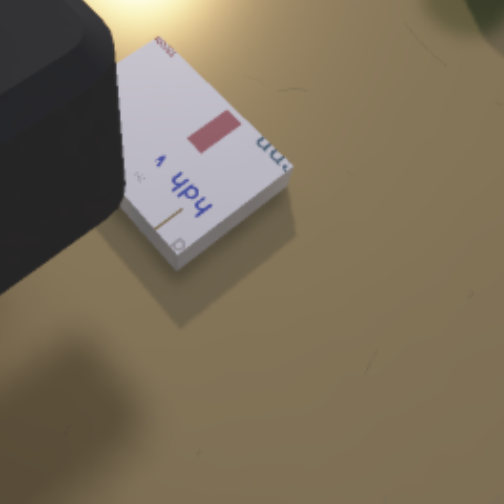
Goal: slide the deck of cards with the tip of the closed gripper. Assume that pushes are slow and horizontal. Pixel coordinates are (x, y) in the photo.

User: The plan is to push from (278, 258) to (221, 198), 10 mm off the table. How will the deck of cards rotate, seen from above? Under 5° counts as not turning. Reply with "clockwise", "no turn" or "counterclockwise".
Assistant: no turn
